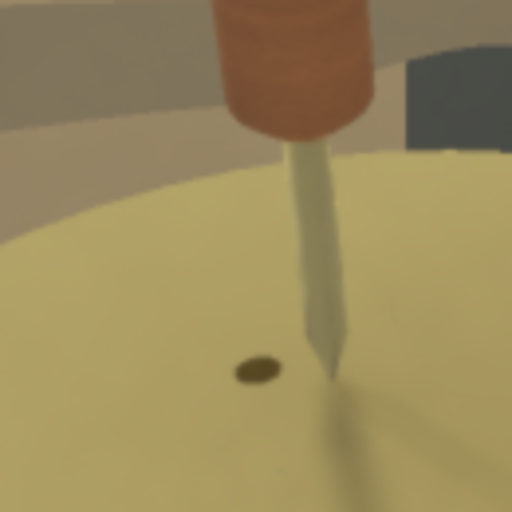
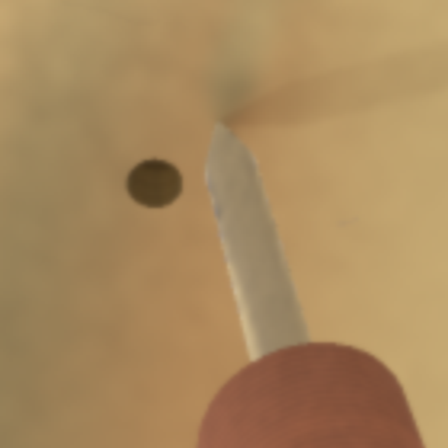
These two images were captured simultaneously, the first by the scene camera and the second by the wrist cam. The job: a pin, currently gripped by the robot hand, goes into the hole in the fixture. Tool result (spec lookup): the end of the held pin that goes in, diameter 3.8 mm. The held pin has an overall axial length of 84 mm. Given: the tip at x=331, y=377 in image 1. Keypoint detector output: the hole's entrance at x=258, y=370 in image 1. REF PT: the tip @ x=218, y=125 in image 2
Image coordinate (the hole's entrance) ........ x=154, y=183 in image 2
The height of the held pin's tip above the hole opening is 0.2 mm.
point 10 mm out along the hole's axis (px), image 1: x=240, y=276
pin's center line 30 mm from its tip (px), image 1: x=301, y=104
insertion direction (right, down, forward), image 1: [0.06, 0.80, 0.59]
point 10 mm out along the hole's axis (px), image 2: x=147, y=267
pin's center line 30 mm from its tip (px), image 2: x=299, y=415
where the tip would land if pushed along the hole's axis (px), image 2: x=218, y=123
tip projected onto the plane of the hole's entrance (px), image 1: x=332, y=379

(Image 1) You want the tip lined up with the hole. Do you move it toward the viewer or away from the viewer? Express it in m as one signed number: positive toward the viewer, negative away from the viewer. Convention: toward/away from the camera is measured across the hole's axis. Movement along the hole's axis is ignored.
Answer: -0.0033

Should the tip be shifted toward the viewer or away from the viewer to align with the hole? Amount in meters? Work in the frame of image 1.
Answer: away, 0.0033 m

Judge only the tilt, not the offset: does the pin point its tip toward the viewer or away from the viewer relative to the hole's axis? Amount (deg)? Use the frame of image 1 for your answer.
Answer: away, 9°

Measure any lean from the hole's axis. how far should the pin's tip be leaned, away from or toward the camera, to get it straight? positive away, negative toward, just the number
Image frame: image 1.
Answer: -9°

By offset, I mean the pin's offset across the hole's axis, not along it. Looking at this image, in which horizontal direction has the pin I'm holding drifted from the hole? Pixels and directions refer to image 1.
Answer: To the right.

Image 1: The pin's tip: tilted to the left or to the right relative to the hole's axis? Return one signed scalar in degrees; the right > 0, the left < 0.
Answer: -2

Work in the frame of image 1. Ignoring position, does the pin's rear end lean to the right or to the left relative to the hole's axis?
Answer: right
